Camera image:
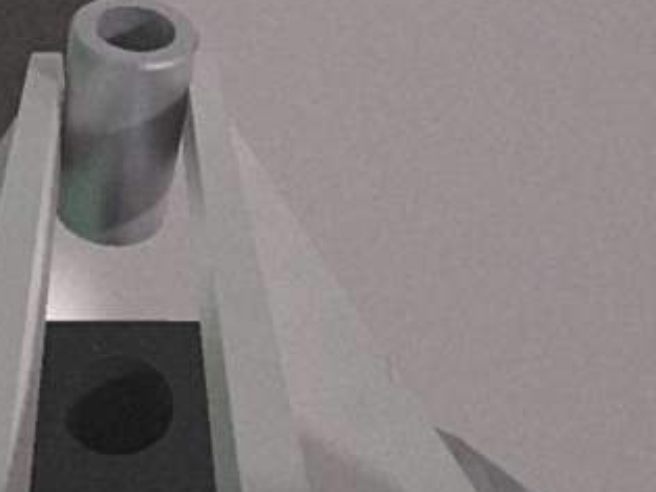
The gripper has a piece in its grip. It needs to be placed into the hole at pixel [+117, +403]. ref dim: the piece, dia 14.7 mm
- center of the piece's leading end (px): (110,204)
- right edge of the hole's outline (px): (174,403)
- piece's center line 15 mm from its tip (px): (123,114)
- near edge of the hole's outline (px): (118,455)
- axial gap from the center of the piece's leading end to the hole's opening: 24.6 mm
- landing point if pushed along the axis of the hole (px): (111,328)
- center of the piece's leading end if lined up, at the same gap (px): (117,277)
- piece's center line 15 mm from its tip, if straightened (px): (110,113)
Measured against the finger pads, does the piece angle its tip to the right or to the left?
left
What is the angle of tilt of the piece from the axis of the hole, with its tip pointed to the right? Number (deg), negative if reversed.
-6.1
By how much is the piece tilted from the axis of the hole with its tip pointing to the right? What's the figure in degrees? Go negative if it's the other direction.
-6.1
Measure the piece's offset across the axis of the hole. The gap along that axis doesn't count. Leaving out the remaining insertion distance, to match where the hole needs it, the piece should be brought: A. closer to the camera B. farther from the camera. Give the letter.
A
